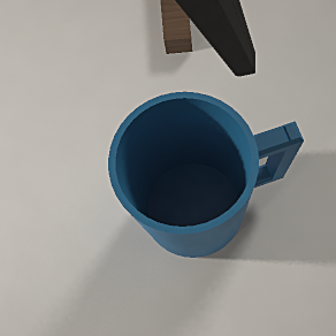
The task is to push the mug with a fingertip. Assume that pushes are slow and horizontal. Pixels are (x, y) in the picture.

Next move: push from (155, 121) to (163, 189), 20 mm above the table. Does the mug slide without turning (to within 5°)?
No.
